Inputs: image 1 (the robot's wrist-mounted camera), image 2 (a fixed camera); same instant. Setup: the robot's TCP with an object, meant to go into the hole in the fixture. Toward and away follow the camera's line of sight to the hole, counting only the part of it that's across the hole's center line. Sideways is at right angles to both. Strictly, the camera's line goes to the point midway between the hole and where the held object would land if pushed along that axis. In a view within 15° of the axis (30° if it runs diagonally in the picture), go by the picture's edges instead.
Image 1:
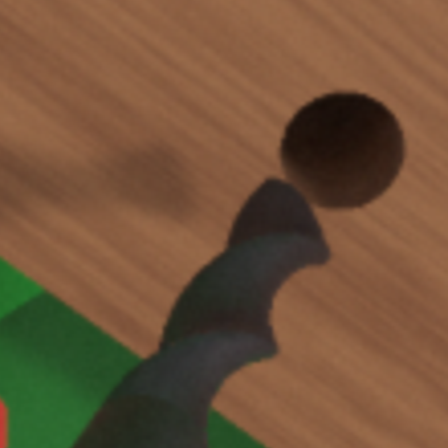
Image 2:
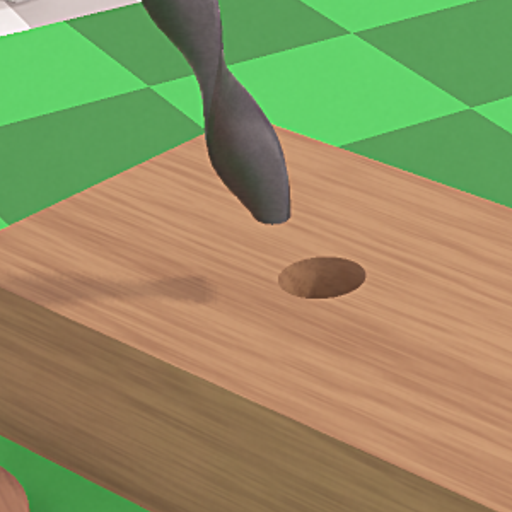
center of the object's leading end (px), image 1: (293, 220)
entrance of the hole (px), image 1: (342, 151)
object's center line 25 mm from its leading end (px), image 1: (232, 317)
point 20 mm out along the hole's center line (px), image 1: (370, 224)
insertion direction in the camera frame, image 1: [0.00, -0.38, 0.92]
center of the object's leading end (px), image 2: (271, 214)
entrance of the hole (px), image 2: (321, 277)
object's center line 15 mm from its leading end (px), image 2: (227, 111)
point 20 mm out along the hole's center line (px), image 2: (311, 139)
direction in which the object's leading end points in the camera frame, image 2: [0.32, 0.82, 0.48]
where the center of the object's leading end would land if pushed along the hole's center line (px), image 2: (278, 288)
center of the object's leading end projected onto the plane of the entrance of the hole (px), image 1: (282, 181)
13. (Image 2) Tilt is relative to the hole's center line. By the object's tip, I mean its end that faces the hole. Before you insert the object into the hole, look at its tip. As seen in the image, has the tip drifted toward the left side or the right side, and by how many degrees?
The right side, 17 degrees
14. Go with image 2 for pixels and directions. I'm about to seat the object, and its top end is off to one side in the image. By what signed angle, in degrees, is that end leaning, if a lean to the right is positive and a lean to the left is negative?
-17°
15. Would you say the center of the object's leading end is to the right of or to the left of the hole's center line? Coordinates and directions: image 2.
left
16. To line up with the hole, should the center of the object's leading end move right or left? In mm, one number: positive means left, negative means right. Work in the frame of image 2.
-5.9
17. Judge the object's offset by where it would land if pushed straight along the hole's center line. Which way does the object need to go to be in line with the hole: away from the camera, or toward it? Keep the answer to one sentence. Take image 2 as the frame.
It needs to go away from the camera.
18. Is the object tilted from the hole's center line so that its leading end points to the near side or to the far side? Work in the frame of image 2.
near side
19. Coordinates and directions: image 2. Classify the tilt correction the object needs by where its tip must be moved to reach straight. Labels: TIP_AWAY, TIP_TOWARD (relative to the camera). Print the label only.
TIP_AWAY
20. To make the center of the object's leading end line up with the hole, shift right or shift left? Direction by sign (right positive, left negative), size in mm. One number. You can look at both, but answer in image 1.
+6.2
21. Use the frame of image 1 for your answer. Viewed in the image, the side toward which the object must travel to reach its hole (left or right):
Right
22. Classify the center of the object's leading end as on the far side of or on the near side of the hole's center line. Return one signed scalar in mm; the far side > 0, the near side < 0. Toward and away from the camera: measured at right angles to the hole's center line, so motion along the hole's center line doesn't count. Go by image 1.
+0.9
